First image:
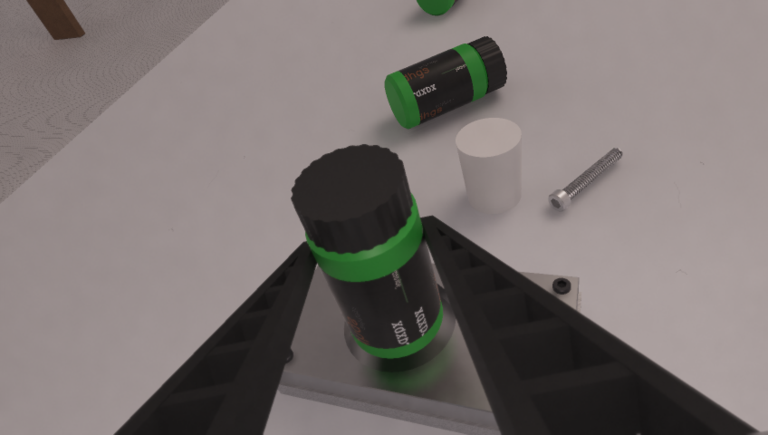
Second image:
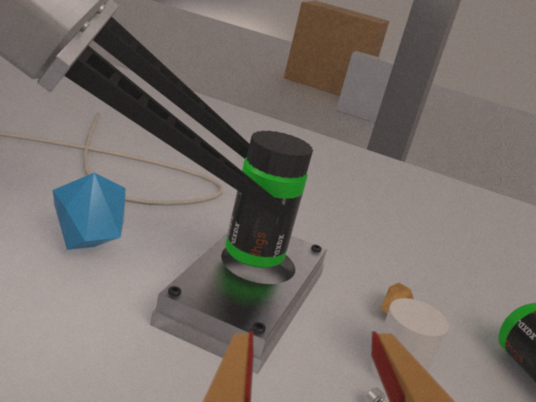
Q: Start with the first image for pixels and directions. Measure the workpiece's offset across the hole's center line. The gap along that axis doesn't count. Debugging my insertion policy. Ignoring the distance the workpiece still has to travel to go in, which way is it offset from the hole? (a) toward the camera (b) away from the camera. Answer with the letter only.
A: a
